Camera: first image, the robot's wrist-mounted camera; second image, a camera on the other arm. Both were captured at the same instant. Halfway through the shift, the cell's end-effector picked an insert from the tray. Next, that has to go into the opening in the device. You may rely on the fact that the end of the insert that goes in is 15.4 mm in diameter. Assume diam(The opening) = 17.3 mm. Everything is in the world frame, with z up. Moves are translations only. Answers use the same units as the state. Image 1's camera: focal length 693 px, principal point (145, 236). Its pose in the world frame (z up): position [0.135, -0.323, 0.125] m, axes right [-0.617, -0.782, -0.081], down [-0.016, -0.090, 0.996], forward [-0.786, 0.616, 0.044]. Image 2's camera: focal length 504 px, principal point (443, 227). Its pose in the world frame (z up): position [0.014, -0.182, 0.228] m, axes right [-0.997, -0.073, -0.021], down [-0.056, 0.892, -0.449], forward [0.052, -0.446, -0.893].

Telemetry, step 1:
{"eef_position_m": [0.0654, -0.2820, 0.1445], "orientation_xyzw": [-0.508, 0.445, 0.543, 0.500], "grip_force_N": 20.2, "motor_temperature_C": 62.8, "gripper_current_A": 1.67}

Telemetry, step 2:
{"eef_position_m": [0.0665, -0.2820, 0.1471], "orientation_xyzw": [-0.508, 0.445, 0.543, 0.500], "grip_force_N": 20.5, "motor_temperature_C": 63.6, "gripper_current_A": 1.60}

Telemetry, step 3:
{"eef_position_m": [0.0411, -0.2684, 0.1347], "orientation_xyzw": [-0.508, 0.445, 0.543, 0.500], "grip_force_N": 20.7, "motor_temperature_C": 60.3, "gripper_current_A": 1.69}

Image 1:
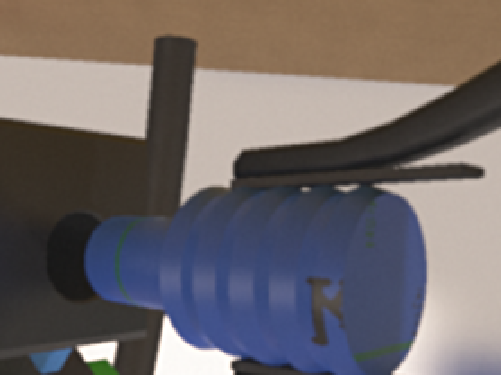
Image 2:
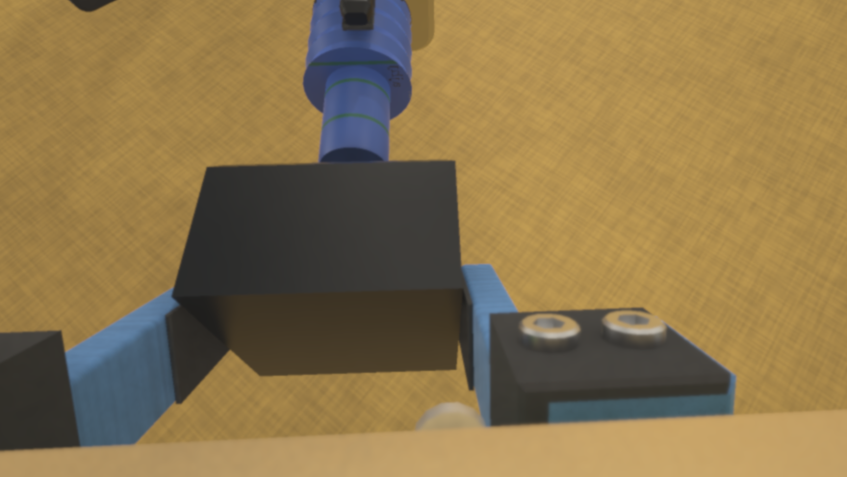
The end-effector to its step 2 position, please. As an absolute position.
[0.0665, -0.2820, 0.1471]

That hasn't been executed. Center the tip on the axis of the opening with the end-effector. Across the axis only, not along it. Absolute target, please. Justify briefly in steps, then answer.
Now at [0.0411, -0.2684, 0.1347]
Move by [-0.0018, -0.0002, -0.0001]
x: 0.0411 - 0.0018 = 0.0393
y: -0.2684 - 0.0002 = -0.2686
z: 0.1347 - 0.0001 = 0.1346
Answer: [0.0393, -0.2686, 0.1346]

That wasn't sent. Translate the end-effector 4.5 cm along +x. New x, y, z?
[0.0861, -0.2684, 0.1347]
